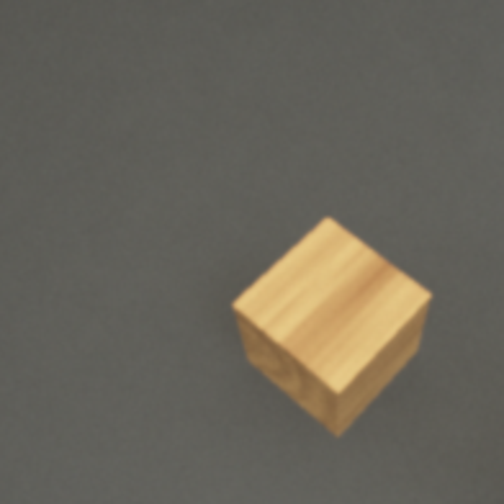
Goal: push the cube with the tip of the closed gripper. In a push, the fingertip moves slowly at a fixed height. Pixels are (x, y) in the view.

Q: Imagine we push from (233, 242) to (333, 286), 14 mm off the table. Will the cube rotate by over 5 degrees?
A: Yes
